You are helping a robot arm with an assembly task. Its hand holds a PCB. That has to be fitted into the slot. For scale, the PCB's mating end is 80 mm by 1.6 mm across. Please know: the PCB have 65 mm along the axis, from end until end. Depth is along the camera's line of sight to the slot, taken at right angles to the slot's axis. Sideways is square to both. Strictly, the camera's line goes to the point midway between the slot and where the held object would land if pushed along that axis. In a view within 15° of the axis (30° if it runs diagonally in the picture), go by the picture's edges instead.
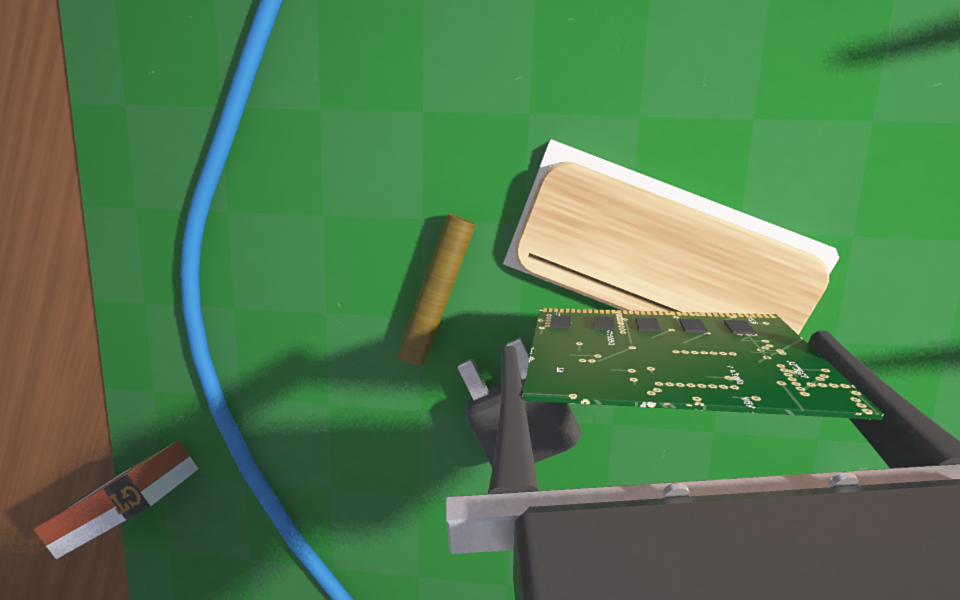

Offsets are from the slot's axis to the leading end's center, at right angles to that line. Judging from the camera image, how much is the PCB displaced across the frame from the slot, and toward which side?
6.0 mm toward the right
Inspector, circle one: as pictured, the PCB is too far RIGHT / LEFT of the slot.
Right
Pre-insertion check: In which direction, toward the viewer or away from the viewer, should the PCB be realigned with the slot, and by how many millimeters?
Toward the viewer, 5.4 mm
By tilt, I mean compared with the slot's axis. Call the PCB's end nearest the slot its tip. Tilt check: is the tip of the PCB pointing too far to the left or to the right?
right
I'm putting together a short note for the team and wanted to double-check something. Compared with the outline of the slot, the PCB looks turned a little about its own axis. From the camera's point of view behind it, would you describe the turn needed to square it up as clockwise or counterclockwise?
Clockwise
